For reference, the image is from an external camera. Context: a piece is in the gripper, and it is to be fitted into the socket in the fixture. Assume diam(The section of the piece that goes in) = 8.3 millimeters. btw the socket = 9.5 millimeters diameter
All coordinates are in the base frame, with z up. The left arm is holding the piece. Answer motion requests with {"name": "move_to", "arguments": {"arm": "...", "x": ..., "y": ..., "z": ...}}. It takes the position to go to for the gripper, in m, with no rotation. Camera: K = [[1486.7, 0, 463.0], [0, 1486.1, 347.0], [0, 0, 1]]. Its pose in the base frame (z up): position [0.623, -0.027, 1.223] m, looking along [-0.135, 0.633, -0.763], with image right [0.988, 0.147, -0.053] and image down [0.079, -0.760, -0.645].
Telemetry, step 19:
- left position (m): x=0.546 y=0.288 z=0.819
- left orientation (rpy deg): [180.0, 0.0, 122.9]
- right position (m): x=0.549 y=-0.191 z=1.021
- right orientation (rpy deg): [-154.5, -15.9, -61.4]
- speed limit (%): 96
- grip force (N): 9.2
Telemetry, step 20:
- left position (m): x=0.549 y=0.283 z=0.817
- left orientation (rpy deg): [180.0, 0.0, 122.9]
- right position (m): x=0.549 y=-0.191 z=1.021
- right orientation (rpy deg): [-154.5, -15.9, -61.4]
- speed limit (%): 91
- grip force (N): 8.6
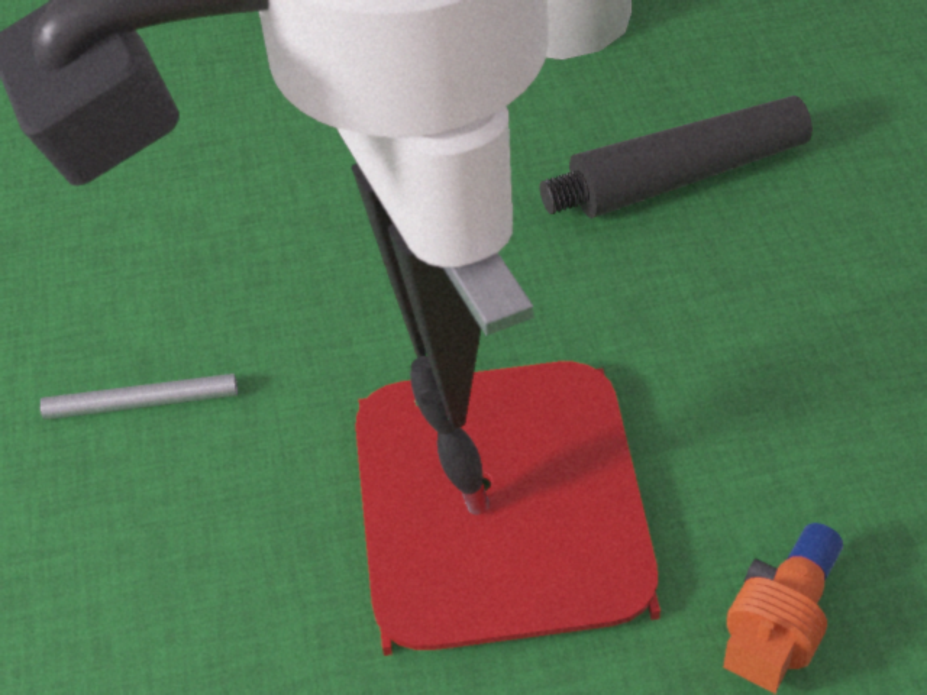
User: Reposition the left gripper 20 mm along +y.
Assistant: {"name": "move_to", "arguments": {"arm": "left", "x": 0.549, "y": 0.303, "z": 0.817}}
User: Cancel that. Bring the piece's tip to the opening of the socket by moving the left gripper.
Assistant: {"name": "move_to", "arguments": {"arm": "left", "x": 0.547, "y": 0.295, "z": 0.816}}
